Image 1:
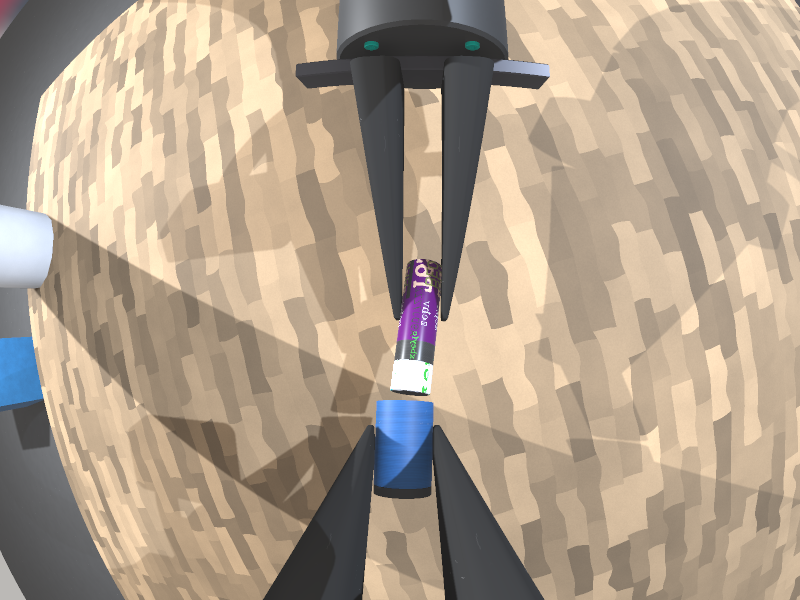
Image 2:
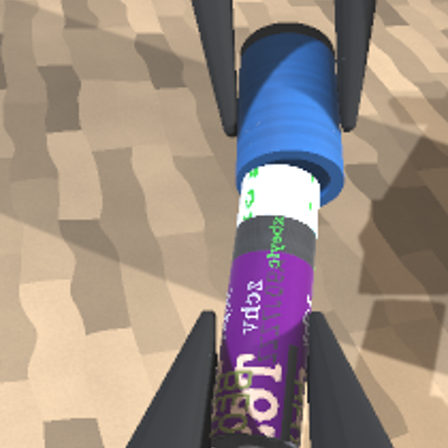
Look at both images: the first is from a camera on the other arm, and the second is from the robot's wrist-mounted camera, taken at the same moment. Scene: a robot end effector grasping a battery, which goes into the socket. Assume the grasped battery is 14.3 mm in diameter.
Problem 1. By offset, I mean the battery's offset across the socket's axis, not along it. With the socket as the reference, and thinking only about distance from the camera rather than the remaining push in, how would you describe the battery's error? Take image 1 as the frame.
Closer to the camera than the target
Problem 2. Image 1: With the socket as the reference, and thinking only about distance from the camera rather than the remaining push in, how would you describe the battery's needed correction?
Further from the camera
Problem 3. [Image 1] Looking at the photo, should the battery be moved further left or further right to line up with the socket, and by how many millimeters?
Further left, 1.7 mm
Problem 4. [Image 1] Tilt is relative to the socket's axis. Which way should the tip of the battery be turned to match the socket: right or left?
Right
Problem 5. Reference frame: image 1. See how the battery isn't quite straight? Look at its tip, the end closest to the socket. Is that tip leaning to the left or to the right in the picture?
Left
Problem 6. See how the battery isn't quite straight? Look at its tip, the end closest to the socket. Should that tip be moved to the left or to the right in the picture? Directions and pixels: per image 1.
Right
